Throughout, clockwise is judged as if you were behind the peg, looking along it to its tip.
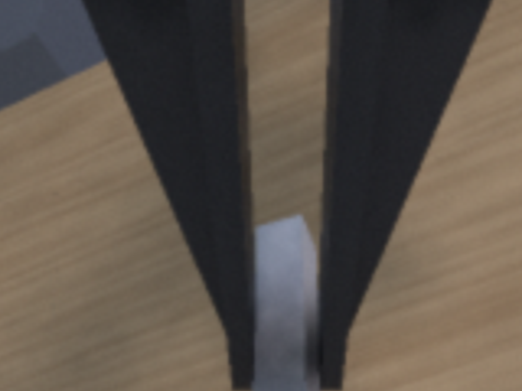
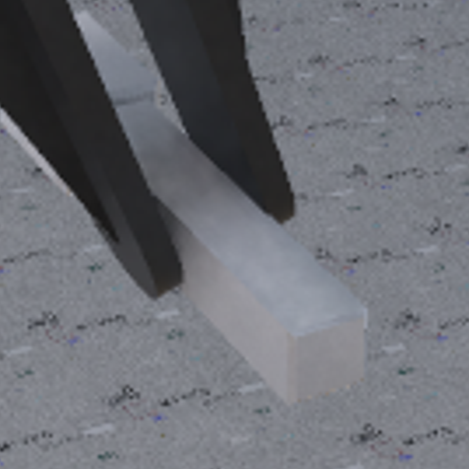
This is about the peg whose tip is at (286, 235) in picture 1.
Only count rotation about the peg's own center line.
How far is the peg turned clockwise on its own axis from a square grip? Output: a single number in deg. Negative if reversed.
-19
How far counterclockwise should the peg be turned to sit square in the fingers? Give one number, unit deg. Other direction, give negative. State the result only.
-19
